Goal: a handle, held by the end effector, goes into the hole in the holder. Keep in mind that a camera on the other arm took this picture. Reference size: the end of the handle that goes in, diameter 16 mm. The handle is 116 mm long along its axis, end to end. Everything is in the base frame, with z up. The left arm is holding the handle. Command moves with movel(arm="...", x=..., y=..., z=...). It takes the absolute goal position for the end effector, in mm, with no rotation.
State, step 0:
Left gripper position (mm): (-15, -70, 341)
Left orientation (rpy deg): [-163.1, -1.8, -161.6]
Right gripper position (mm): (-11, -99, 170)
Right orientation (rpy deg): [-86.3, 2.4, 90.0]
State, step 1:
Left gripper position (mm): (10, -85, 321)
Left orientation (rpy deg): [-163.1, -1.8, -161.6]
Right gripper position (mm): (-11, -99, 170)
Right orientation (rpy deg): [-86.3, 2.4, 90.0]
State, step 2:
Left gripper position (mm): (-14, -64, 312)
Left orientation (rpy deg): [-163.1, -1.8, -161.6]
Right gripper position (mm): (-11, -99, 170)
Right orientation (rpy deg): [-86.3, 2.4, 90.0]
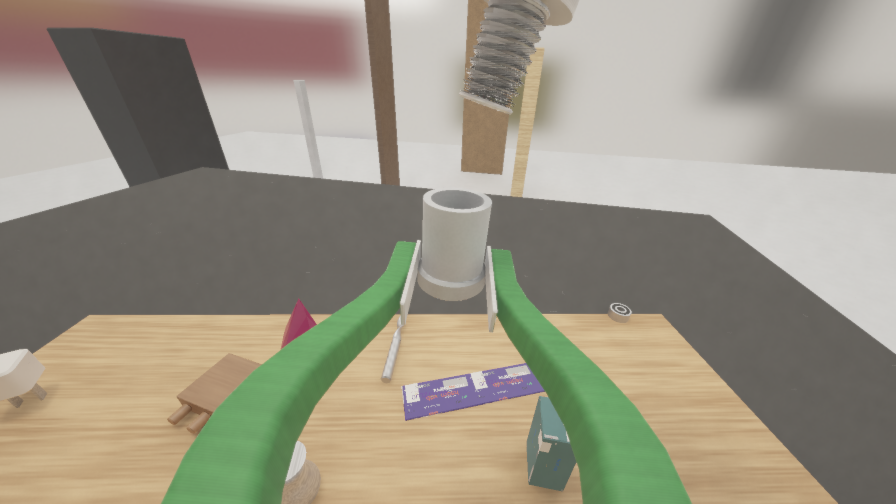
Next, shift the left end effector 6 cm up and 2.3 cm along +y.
movel(arm="left", x=-14, y=-41, z=372)

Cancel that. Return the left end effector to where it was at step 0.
movel(arm="left", x=-15, y=-70, z=341)
